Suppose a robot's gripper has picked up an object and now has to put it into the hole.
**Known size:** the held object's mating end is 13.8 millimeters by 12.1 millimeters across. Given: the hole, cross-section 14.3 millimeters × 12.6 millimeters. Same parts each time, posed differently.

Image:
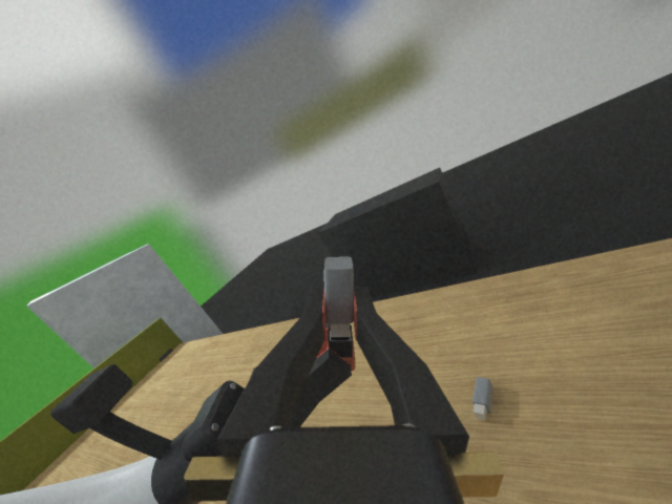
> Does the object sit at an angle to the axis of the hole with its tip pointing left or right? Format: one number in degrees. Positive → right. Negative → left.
0
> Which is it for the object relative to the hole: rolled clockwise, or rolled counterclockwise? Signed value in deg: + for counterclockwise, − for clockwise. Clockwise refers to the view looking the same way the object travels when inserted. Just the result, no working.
0
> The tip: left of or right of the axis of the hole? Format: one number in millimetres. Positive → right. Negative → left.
0
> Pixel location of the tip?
(340, 330)
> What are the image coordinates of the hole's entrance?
(340, 332)
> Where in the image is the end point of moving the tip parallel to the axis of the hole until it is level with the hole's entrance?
(340, 332)

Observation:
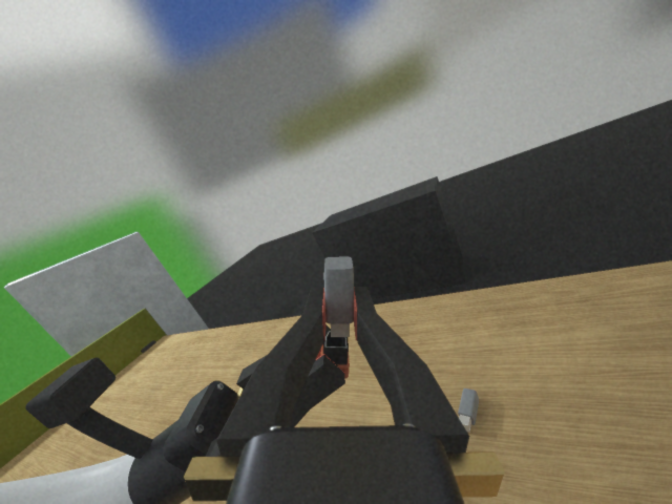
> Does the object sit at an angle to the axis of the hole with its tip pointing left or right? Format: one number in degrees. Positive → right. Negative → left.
4
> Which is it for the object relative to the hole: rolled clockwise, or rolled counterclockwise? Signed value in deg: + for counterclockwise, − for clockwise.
0
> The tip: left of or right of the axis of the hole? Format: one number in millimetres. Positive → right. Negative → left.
2
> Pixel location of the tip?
(340, 330)
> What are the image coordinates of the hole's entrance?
(335, 339)
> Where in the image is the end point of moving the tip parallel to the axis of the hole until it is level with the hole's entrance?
(339, 335)

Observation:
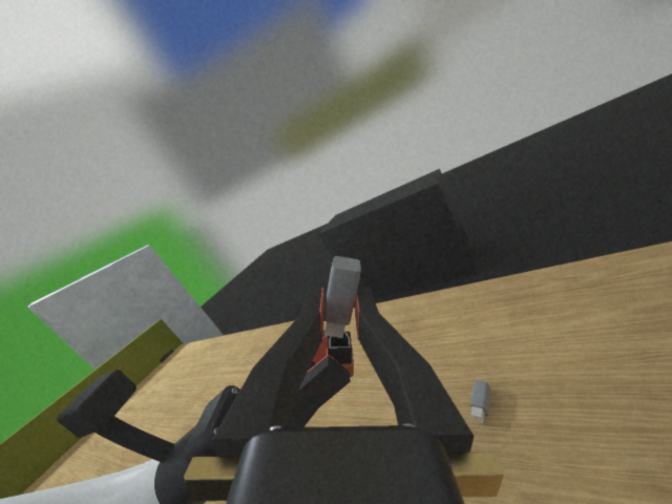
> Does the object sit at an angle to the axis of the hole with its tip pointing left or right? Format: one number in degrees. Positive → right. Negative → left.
-10
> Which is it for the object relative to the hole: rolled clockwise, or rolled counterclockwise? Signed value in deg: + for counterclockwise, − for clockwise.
-4
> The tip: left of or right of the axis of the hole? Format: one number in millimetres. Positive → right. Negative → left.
-3
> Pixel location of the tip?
(334, 330)
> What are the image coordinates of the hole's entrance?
(339, 339)
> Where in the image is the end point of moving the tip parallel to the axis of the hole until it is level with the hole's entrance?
(334, 341)
